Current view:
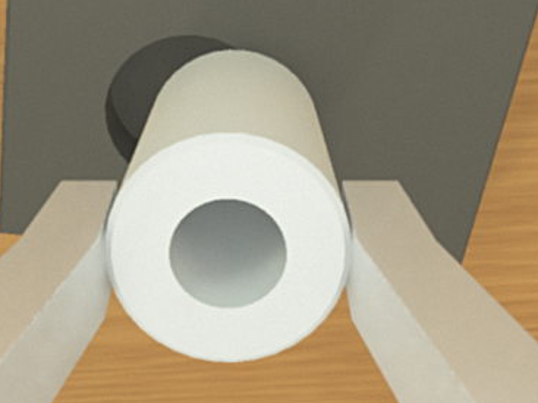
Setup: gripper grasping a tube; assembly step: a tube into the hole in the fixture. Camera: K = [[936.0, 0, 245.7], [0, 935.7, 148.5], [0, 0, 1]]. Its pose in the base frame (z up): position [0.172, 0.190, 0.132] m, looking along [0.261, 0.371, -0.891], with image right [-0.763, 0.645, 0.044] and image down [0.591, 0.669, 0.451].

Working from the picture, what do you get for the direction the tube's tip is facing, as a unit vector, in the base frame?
[0.08, 0.17, -0.98]
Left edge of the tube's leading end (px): (149, 134)

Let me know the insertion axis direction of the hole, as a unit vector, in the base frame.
[0.00, 0.00, -1.00]

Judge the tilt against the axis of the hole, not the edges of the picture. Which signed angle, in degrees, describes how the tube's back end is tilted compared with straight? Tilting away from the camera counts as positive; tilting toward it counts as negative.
-11°
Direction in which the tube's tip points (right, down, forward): [0.00, -0.28, 0.96]

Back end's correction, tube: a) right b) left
a

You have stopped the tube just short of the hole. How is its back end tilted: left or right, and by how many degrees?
Left, 2°
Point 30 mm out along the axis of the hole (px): (187, 191)
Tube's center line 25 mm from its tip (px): (232, 174)

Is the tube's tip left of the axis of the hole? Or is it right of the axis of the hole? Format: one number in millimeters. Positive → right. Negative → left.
8.3

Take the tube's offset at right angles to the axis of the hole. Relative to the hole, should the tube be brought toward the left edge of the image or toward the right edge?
It should be brought toward the left edge.

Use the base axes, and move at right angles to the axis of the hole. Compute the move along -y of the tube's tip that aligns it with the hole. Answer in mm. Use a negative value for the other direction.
6.8

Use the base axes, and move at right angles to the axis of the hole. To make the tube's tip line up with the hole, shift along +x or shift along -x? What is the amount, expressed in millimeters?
5.2 mm +x
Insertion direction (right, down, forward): [-0.04, -0.45, 0.89]
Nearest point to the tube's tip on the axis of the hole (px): (189, 125)

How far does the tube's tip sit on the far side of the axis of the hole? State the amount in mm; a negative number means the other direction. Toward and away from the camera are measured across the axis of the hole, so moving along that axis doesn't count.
1.9

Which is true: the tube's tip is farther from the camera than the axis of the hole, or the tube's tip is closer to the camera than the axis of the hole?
Farther
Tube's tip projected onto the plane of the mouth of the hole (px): (233, 122)
